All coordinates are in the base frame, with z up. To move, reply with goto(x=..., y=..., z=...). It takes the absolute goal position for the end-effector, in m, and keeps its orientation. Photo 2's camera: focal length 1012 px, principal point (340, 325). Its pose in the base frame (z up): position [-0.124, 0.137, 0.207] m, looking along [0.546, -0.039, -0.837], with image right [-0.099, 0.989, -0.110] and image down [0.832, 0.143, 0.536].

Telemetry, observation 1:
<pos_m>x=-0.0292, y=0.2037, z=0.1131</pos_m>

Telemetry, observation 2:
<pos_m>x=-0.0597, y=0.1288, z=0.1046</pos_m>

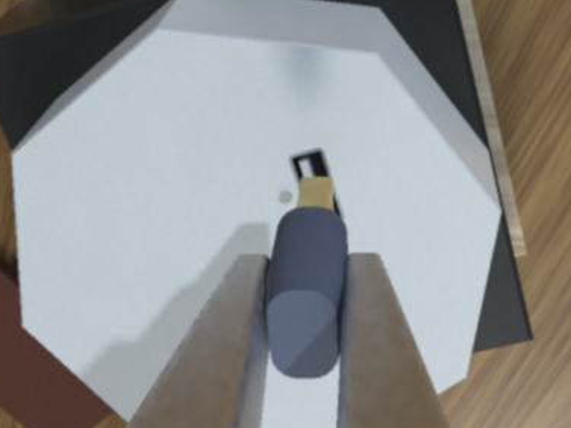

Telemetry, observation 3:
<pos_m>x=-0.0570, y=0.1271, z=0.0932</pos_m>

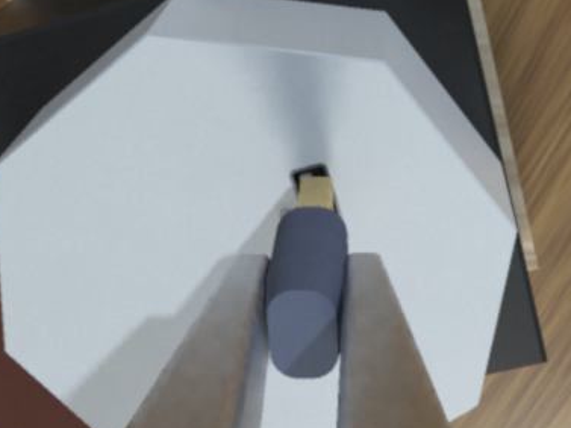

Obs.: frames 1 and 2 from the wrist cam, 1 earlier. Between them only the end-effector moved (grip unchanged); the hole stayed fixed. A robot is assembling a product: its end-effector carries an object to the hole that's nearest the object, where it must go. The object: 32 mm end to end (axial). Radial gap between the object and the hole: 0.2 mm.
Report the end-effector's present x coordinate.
-0.0570 m
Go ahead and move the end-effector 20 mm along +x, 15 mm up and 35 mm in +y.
goto(x=-0.0370, y=0.1621, z=0.1082)
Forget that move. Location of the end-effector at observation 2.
x=-0.0597, y=0.1288, z=0.1046
